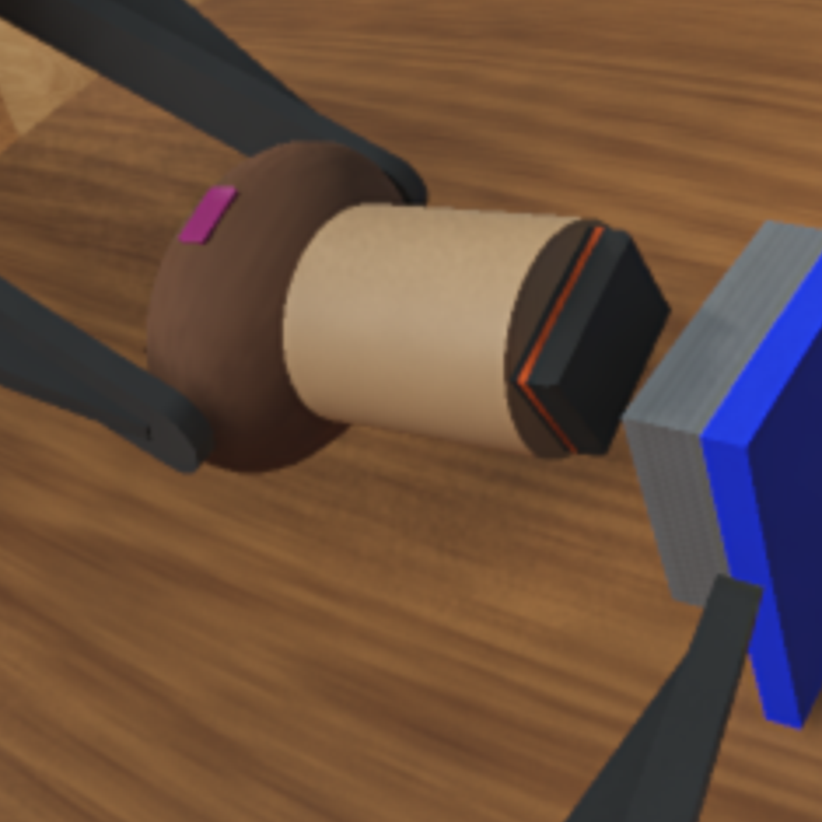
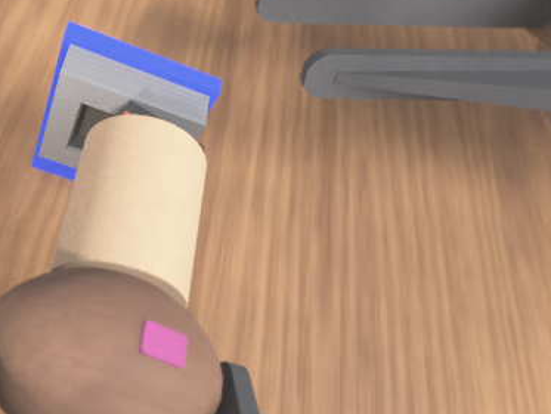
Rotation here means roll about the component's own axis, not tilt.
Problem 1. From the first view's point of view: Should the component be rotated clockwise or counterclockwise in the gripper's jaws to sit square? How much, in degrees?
clockwise, 16°
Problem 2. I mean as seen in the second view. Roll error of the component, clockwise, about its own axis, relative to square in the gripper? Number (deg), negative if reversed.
16
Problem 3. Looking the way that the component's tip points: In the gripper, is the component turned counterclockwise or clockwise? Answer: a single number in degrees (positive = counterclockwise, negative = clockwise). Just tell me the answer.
-16
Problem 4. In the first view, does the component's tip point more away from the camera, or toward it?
toward
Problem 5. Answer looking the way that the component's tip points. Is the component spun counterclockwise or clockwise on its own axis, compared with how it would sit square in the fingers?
clockwise
